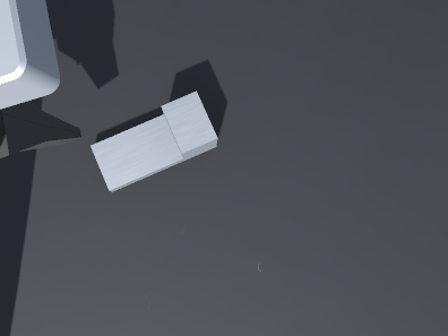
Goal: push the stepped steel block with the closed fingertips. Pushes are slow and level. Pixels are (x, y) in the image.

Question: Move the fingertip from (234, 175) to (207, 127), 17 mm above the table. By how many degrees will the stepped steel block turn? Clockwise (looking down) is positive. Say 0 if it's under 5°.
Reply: -25
